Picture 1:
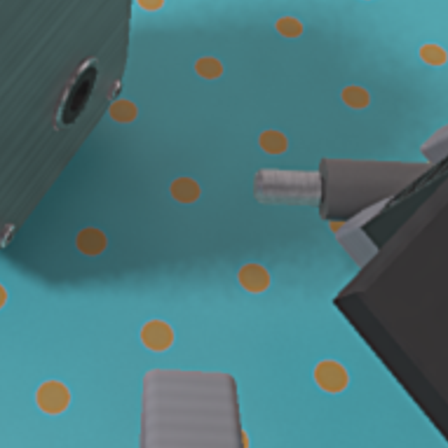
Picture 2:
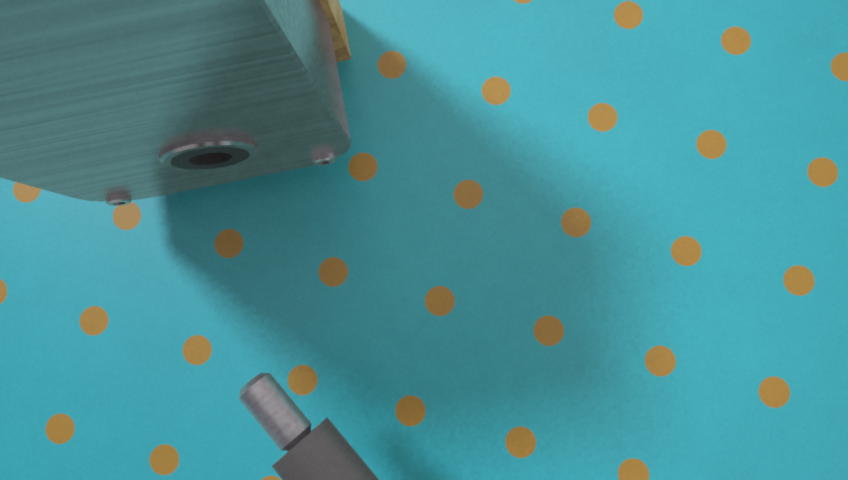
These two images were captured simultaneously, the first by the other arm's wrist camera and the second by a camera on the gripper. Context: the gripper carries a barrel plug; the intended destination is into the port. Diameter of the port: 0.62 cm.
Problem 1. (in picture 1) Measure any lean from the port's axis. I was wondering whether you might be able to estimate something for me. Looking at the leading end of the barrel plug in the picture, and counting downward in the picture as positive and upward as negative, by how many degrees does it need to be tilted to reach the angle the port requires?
-25°
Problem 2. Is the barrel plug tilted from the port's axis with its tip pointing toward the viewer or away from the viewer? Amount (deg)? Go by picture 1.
Toward, 18°
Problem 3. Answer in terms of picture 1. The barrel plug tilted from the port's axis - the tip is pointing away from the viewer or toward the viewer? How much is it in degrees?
Toward, 18°
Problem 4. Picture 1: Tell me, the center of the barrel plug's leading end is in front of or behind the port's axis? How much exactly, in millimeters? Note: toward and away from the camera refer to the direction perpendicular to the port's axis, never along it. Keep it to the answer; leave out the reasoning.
Behind, 0.6 mm
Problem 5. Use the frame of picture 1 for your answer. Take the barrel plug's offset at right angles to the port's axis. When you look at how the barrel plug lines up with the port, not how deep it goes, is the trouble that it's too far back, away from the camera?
Yes
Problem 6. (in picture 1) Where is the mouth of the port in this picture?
(79, 95)
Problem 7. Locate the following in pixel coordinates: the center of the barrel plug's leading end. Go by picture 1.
(255, 185)
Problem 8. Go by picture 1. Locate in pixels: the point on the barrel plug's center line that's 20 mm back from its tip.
(378, 191)
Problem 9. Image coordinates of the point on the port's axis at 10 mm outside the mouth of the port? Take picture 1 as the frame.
(130, 121)
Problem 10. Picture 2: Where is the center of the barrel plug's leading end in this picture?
(251, 381)
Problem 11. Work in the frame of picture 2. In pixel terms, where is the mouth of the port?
(210, 158)
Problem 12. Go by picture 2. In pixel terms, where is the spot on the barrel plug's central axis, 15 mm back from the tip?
(318, 463)
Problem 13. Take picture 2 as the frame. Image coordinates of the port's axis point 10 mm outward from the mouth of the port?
(221, 224)
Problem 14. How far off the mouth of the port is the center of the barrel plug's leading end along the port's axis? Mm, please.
33.2 mm
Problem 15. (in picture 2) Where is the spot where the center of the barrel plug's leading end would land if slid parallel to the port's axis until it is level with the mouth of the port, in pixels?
(215, 158)
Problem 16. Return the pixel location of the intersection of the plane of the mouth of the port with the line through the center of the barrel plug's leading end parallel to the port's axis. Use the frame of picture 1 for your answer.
(81, 94)
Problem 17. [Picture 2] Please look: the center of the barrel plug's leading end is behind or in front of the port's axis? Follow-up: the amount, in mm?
Behind, 0.2 mm
